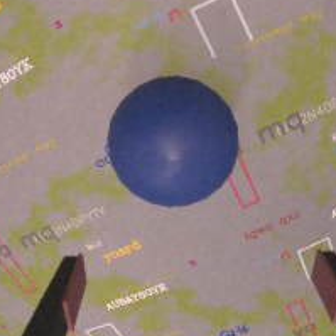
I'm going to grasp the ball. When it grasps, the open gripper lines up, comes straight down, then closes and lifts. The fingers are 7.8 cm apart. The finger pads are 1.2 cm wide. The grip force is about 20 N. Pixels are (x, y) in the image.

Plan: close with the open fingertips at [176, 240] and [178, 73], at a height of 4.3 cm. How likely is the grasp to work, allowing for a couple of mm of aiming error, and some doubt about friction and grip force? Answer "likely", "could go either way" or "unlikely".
could go either way
